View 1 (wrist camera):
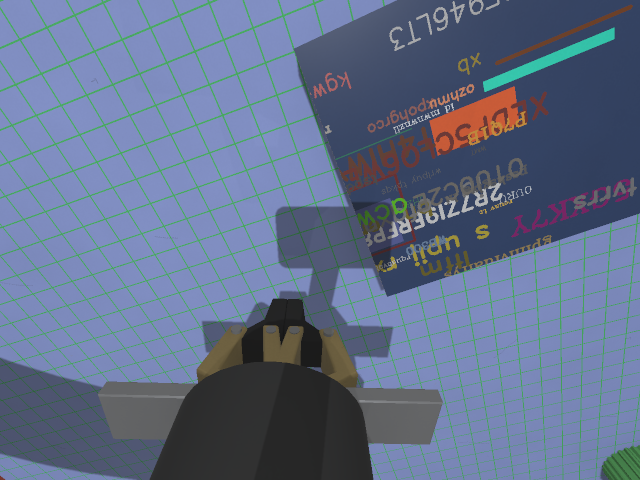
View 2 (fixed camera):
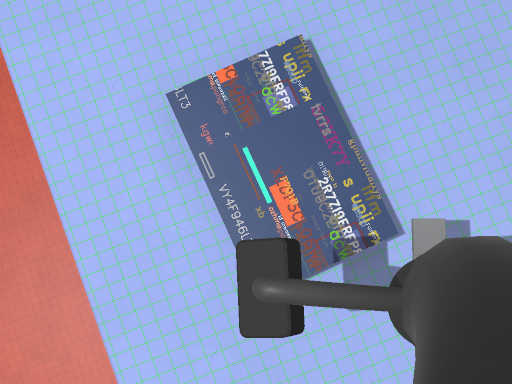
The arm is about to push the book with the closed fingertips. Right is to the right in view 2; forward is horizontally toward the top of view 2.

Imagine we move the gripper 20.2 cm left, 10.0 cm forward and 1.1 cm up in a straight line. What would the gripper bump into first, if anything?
Nothing
